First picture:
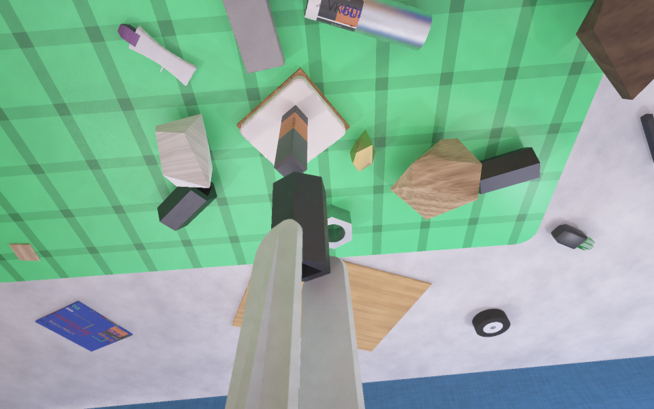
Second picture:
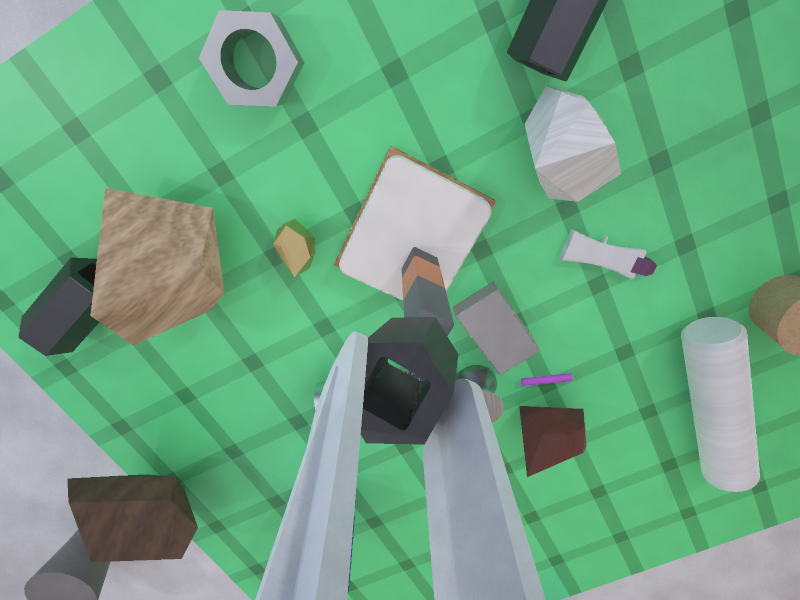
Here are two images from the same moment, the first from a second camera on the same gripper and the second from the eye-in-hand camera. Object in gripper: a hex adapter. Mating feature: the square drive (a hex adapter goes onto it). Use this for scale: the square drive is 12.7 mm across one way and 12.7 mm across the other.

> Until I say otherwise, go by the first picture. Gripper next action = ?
Swing the hex adapter's tail end 3° left and 20° toward the camera, pivoting on its leading end. Move the hex adapter 5.4 mm left and 1.5 mm toward the camera. Then guide it straight on.
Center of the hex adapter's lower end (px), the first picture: [300, 187]
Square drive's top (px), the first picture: [290, 169]
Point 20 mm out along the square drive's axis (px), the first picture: [288, 192]
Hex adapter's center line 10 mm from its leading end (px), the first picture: [300, 204]
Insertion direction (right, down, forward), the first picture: [-0.04, -0.61, 0.79]
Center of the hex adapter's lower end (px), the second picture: [414, 354]
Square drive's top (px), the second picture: [429, 333]
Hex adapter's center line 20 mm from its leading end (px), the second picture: [406, 369]
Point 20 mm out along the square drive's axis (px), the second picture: [434, 365]
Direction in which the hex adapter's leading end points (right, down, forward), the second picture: [0.14, -0.10, 0.98]
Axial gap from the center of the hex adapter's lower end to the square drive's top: 13.1 mm
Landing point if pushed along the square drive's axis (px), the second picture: [413, 334]
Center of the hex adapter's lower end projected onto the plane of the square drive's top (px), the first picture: [300, 173]
